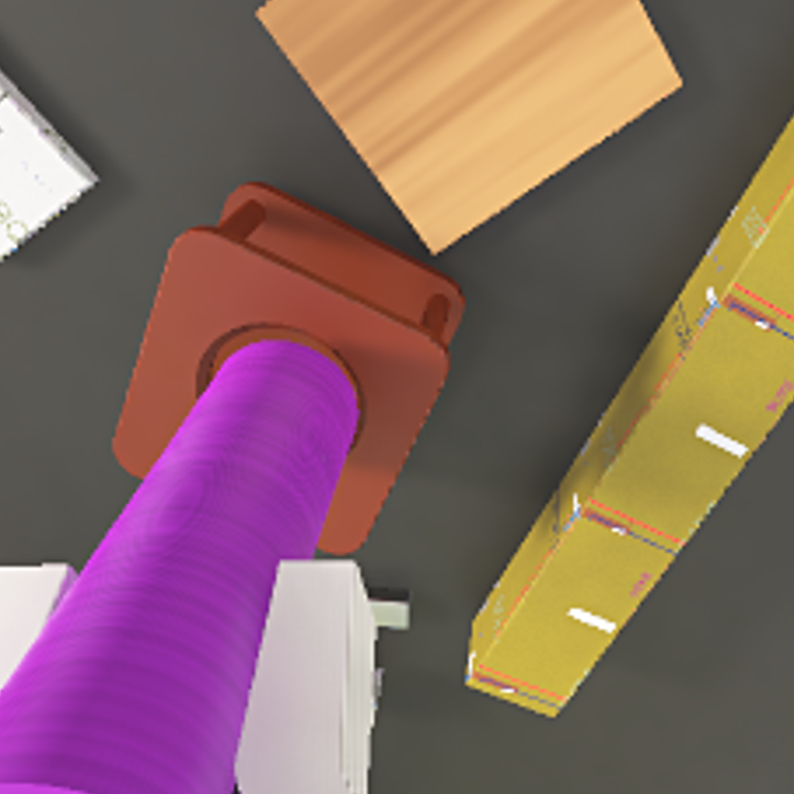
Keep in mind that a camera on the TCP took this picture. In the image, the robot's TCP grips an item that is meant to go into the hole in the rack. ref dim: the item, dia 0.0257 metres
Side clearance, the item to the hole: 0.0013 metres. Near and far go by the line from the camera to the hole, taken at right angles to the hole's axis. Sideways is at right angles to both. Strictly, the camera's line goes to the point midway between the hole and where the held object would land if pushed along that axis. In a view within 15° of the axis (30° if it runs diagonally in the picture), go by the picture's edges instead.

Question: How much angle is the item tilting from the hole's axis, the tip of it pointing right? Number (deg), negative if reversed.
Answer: -1
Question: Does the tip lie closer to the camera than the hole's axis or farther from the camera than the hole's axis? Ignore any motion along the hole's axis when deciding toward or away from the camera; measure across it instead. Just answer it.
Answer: closer
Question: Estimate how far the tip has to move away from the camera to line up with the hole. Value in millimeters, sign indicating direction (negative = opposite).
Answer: 3.1
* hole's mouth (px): (281, 402)
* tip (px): (287, 406)
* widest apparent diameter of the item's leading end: 148 px
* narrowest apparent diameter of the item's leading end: 120 px
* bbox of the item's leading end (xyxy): [215, 340, 357, 466]
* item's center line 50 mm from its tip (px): (208, 564)
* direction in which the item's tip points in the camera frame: [-0.06, -0.56, 0.83]
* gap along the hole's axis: 5.6 mm
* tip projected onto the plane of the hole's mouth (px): (294, 393)
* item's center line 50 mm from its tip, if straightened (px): (197, 564)
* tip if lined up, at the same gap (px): (274, 415)
